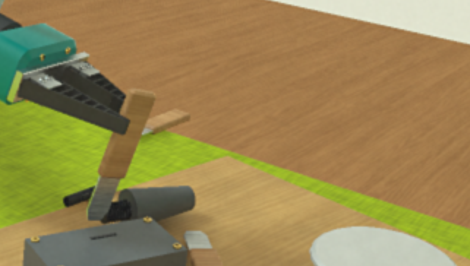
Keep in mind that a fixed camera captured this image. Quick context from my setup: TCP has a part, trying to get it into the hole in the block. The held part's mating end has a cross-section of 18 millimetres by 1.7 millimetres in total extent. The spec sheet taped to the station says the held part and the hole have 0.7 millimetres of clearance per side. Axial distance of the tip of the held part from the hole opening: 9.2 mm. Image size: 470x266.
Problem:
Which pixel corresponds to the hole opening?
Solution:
[103, 236]
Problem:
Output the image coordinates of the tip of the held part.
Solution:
[93, 220]
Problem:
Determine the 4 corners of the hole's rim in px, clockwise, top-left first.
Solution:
[90, 237], [115, 233], [117, 234], [92, 239]
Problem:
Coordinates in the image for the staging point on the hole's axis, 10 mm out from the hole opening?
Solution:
[105, 223]
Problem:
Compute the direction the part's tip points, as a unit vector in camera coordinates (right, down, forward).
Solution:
[-0.36, 0.93, 0.10]
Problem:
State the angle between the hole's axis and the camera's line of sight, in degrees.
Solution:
63°
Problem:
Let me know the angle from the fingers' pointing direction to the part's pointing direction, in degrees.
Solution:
88°
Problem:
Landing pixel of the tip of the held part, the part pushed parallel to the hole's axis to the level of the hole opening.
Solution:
[92, 232]
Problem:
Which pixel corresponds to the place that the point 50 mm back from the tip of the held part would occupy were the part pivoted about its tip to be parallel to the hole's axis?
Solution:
[99, 154]
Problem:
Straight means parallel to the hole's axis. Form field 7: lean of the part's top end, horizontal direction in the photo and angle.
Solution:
Right, 15°
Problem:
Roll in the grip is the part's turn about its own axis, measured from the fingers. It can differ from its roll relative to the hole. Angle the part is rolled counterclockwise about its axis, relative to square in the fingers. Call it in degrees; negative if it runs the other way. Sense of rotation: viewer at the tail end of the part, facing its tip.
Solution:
-30
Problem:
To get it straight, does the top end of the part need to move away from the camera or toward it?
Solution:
Toward
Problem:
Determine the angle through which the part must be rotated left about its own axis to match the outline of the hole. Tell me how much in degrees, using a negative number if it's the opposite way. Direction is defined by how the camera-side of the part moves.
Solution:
5
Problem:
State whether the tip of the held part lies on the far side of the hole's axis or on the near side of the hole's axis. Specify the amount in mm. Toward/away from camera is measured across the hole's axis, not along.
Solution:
Can't tell exactly from this view: probably between 0 mm and 10 mm to the far side. A closer look or another angle would help.
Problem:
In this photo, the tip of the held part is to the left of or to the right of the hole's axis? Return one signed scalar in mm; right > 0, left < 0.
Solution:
-8
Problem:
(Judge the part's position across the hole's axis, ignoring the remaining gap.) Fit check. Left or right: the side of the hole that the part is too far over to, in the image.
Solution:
Left
